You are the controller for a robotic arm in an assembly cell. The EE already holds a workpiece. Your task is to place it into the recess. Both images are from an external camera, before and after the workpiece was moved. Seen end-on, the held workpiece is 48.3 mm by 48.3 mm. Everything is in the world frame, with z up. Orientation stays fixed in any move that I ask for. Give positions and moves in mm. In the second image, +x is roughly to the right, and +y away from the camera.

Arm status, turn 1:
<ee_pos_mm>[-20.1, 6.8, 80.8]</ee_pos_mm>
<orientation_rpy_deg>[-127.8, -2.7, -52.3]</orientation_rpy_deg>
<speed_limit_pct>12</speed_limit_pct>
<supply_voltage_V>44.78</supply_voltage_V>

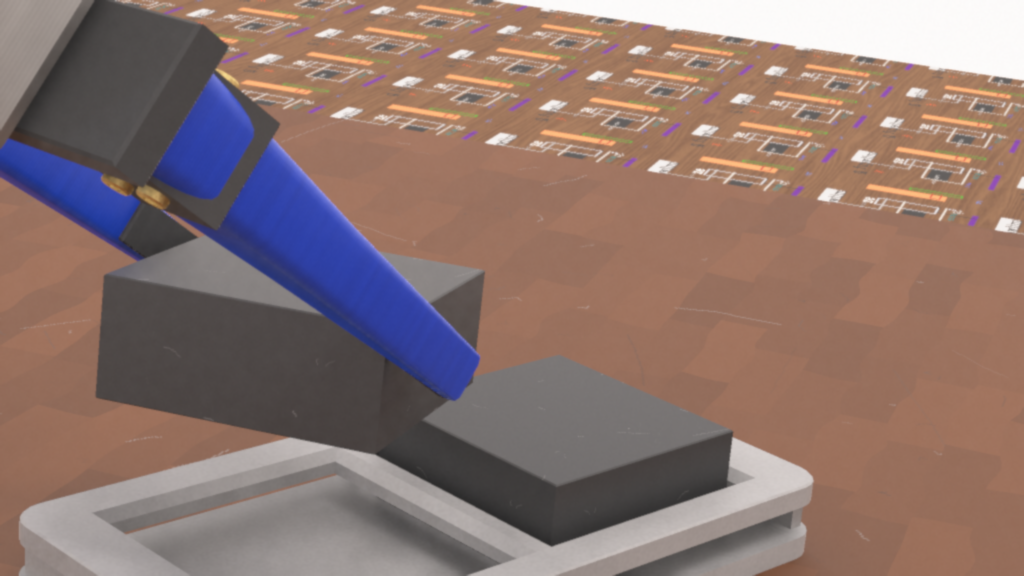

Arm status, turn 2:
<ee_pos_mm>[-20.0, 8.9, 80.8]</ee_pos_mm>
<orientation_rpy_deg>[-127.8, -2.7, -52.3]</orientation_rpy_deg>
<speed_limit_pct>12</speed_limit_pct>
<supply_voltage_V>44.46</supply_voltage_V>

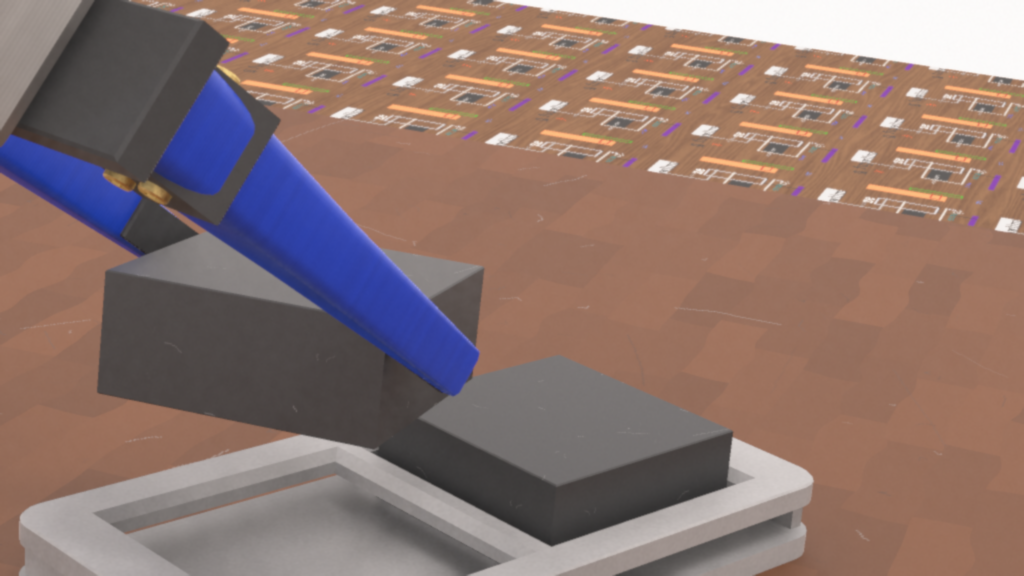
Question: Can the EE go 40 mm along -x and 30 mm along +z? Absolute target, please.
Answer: [-60.0, 8.9, 110.8]
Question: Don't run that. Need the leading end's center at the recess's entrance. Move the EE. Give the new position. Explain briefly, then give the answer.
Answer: Now at [-20.0, 8.9, 80.8]
Move by [5.4, 7.5, -30.4]
x: -20.0 + 5.4 = -14.6
y: 8.9 + 7.5 = 16.4
z: 80.8 - 30.4 = 50.4
So: [-14.6, 16.4, 50.4]
